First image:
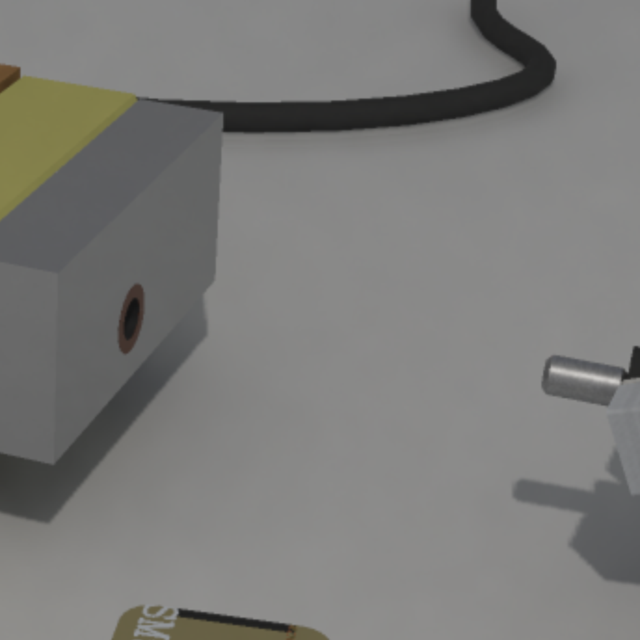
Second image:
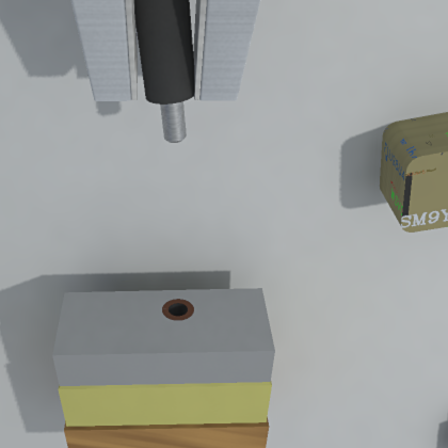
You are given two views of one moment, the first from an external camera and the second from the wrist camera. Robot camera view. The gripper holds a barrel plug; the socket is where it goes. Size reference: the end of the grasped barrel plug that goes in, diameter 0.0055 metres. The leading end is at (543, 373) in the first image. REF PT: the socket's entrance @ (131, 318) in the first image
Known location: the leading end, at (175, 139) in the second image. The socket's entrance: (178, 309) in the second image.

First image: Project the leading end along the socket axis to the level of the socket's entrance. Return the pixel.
(132, 292)
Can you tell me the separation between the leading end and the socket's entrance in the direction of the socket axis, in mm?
60 mm
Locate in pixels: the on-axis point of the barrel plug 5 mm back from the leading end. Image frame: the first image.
(581, 380)
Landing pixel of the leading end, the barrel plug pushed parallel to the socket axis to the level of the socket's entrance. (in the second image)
(177, 318)
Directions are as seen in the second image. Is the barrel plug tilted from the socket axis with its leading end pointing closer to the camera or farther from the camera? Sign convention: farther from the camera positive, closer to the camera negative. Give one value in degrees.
-2
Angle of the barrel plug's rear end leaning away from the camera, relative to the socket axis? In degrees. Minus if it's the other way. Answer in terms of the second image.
2
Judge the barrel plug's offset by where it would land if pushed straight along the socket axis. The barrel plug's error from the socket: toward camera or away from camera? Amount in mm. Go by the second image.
Toward camera, 4 mm.
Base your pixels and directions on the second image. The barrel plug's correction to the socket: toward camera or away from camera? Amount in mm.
Away from camera, 4 mm.
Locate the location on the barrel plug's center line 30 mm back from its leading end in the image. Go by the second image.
(161, 4)
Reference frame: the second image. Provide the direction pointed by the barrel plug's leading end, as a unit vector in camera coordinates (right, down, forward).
[0.11, 0.77, 0.63]
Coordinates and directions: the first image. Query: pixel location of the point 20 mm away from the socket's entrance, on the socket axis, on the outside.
(263, 345)
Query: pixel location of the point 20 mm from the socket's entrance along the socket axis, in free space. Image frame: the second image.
(177, 259)
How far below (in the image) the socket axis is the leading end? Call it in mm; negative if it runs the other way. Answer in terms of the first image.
-4
